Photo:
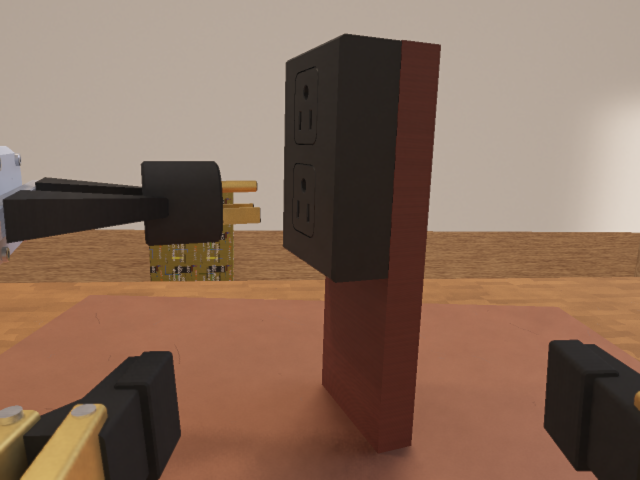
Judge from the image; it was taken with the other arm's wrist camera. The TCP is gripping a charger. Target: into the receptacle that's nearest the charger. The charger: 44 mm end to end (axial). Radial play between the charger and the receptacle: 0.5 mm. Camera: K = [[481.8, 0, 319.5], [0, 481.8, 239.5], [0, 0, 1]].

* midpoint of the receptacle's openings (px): (303, 199)
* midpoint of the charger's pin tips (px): (256, 200)
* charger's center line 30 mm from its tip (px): (181, 202)
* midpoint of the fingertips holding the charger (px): (164, 201)
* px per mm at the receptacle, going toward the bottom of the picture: 2.3
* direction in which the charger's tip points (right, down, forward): [0.94, -0.06, 0.34]
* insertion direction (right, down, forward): [0.93, -0.04, 0.37]
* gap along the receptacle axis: 20.8 mm
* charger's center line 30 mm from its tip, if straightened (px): (181, 201)
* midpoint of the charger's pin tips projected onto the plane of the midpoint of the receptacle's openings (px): (304, 199)
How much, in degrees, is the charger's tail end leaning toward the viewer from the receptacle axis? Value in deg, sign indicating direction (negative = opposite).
-2
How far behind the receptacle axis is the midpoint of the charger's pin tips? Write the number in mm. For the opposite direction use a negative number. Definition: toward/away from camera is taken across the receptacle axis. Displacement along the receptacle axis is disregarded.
-1.4
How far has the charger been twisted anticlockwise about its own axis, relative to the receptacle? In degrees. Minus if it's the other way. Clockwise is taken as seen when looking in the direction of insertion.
0
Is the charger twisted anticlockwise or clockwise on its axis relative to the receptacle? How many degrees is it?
0°
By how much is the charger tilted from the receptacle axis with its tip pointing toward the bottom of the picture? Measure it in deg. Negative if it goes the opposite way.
-1
